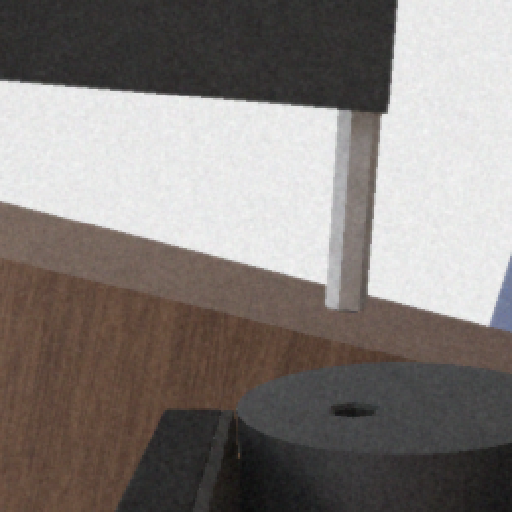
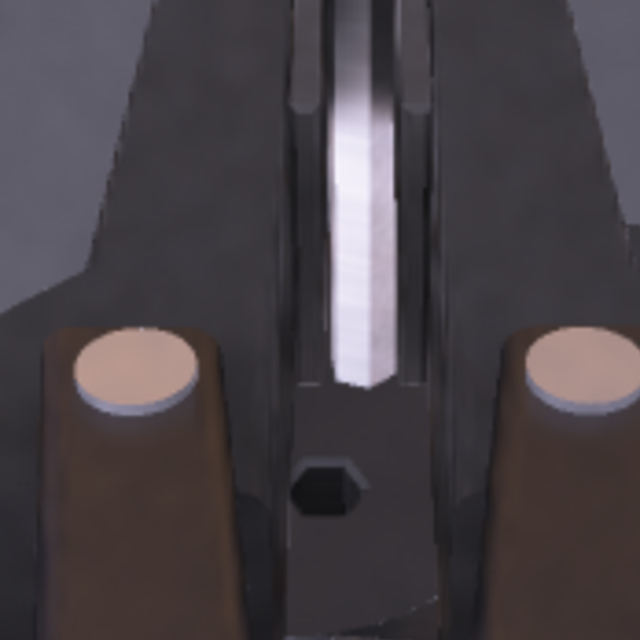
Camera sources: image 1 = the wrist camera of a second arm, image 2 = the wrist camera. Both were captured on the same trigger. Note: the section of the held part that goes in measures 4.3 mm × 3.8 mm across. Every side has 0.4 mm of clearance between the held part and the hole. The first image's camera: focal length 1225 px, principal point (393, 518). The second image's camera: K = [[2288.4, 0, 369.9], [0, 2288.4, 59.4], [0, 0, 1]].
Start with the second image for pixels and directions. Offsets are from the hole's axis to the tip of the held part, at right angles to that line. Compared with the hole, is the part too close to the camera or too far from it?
Too close

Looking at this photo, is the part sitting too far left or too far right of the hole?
It's sitting too far right.

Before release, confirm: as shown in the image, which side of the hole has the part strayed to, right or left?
Right

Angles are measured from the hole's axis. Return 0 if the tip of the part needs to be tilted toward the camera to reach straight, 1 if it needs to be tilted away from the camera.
1

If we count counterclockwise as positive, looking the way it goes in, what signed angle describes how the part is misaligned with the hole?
-20°

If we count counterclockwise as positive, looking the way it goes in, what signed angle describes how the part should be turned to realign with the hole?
20°
